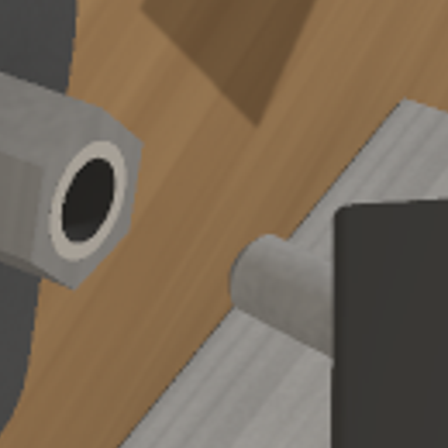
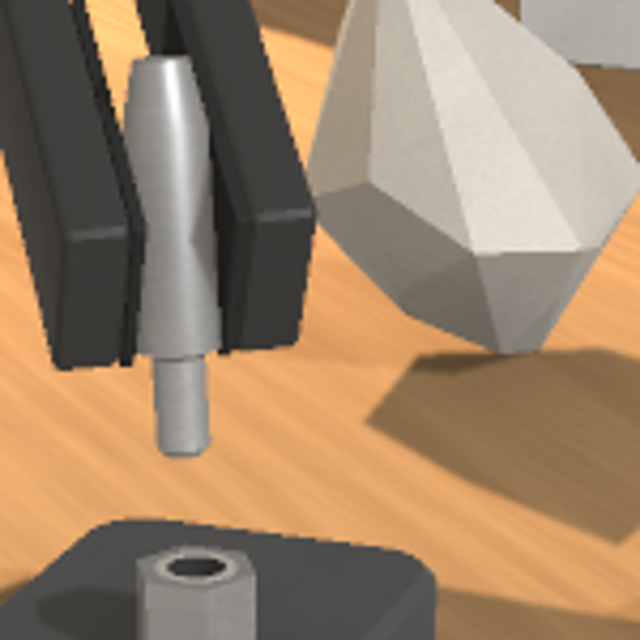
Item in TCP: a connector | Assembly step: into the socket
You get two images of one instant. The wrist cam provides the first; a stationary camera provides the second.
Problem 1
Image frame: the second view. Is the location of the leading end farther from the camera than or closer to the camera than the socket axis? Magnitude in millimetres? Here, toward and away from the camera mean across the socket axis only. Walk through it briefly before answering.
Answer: The second view: leading end at (184, 454), socket at (196, 567)
The first view: leading end at (246, 267), socket at (88, 200)
Let g be the gap along the axis, d the offset away from the second view's camera, and s the offset to the right in the second view
s ≈ -1.1 mm
In the second view it looks 11.6 mm out along the axis: 0.93 g + 0.36 d = 11.6
In the first view it looks 11.3 mm out along the axis: 0.85 g - 0.39 d - 0.36 s = 11.3
Solving: g = 12.6 mm, d = -0.4 mm
Answer: closer, 0.4 mm
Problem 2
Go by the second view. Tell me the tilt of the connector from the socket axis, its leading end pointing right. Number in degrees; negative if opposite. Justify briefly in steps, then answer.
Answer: Leading end at (184, 454)
30 mm back along its center line: (166, 161)
If it were straight, that would be at (181, 166)
The difference has a component of 14.9 px left
At about 10.1 px/mm, that's 14.9 / 10.1 = 1.5 mm
Its rear end leans asin(1.5 / 30) = 3° that way, so its leading end points right
Answer: 3
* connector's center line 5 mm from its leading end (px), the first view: (306, 297)
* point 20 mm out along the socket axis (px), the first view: (337, 293)
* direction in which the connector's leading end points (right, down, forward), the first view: [-0.80, -0.42, 0.42]
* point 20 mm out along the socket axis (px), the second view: (194, 383)
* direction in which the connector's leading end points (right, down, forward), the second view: [0.07, 0.96, 0.28]
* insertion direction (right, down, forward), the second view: [0.02, 0.93, 0.38]
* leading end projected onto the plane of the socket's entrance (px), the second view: (185, 569)
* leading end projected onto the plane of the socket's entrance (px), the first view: (93, 210)
